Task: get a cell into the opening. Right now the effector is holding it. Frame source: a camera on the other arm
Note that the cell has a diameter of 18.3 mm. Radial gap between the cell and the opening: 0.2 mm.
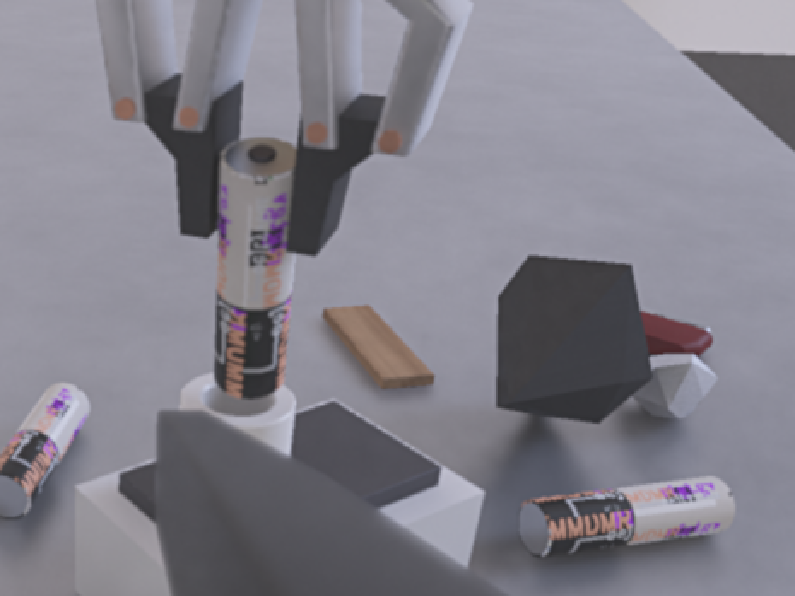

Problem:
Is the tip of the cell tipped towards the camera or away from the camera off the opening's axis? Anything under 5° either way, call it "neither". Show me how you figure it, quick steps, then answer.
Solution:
If it were straight, the cell would be seen about 62° from end-on
It's seen about 49° from end-on
Its rear end leans 62 - 49 = 13° towards the camera, so its tip points away from the camera
Answer: Away

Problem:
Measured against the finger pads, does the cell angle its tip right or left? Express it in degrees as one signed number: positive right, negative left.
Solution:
-2

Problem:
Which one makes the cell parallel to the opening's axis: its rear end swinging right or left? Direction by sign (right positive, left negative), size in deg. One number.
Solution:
1

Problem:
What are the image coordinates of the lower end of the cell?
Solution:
[248, 376]

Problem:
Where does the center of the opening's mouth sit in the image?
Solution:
[237, 397]

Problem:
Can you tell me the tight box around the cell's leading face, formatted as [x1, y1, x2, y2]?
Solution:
[213, 354, 284, 400]

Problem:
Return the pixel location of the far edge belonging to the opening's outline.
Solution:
[239, 380]

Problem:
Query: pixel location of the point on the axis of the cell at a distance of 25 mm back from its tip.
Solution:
[253, 300]

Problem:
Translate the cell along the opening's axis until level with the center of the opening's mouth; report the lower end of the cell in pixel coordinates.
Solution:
[246, 399]
